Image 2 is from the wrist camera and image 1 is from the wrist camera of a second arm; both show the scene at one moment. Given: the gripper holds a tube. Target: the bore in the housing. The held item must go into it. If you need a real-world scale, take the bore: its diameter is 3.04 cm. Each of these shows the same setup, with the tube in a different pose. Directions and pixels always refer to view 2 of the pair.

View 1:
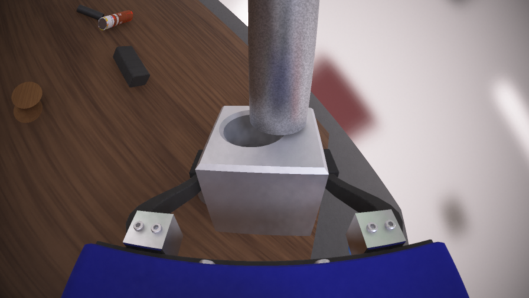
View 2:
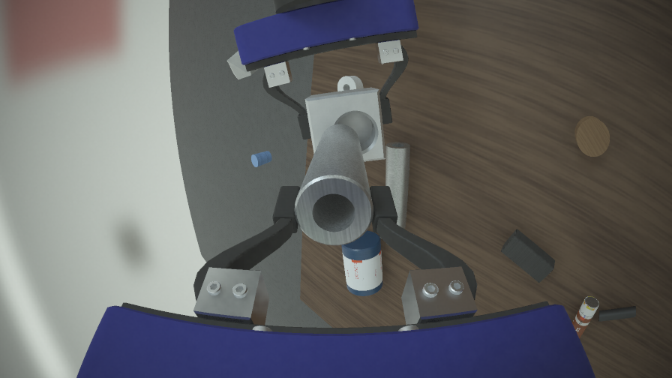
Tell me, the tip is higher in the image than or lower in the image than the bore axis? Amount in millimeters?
lower, 7.5 mm
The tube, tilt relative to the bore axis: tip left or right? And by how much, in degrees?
right, 1 deg

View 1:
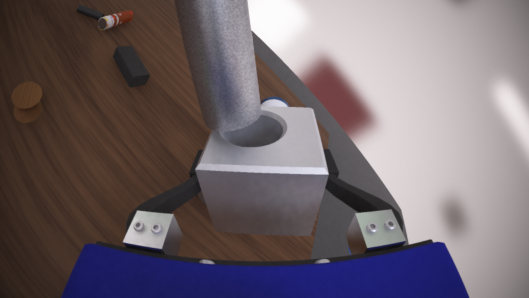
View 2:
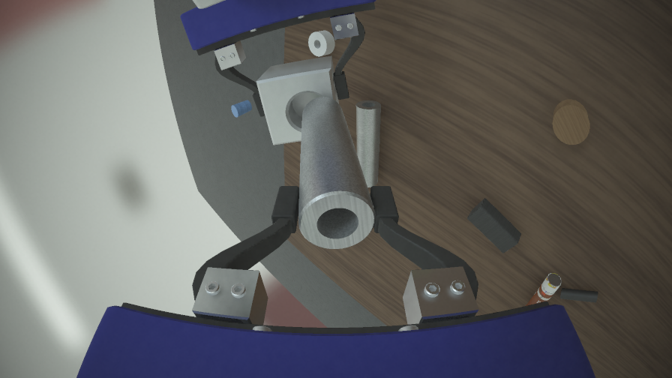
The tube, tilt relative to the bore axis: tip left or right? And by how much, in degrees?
left, 5 deg

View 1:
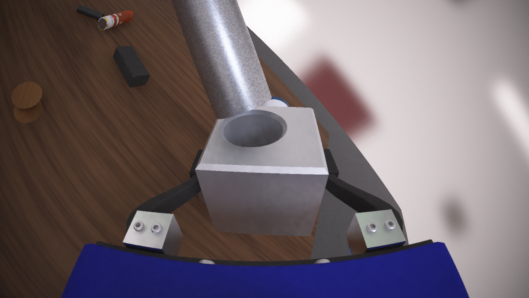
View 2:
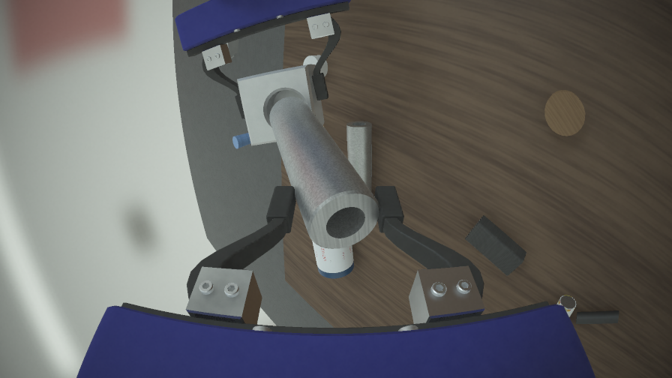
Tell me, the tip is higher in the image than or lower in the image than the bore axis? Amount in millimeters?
lower, 2.9 mm
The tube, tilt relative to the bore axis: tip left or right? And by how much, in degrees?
left, 21 deg

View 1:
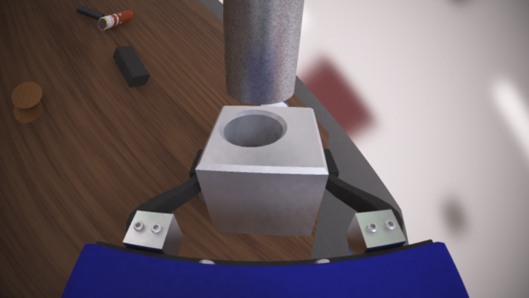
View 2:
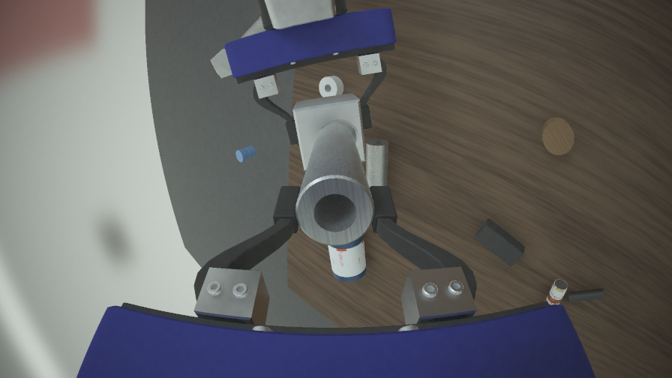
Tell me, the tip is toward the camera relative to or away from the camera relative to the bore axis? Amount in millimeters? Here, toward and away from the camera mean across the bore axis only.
toward, 4.3 mm
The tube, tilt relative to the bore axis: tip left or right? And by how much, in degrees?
right, 3 deg

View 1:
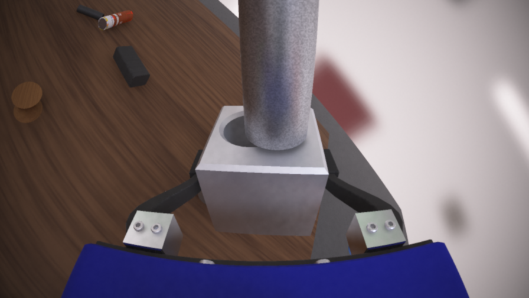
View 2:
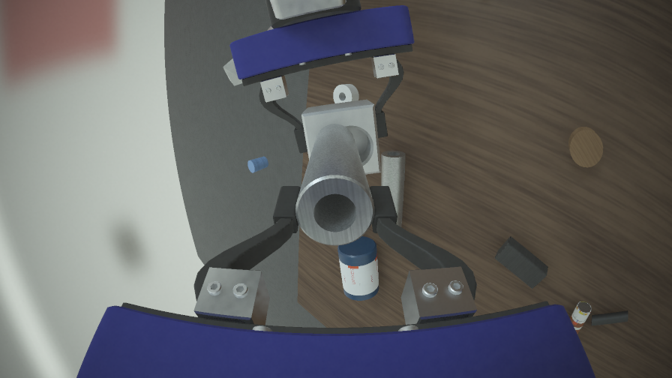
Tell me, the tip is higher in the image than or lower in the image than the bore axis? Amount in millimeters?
higher, 4.0 mm
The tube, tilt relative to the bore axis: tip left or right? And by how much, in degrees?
0 deg

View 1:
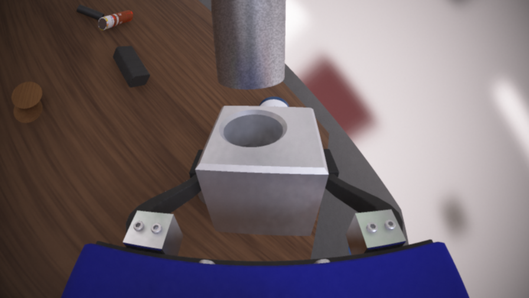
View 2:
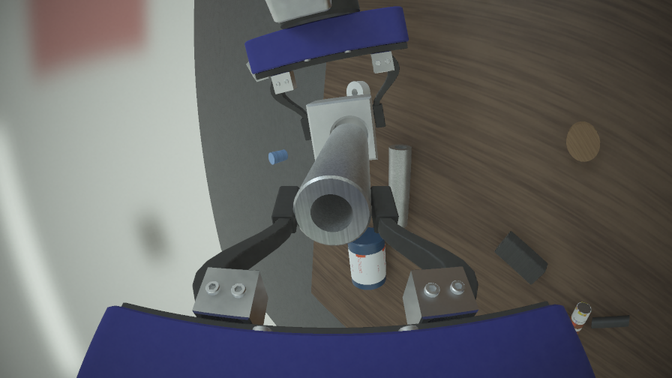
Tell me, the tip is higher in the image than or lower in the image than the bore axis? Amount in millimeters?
0.0 mm
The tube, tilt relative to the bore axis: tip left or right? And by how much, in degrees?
0 deg
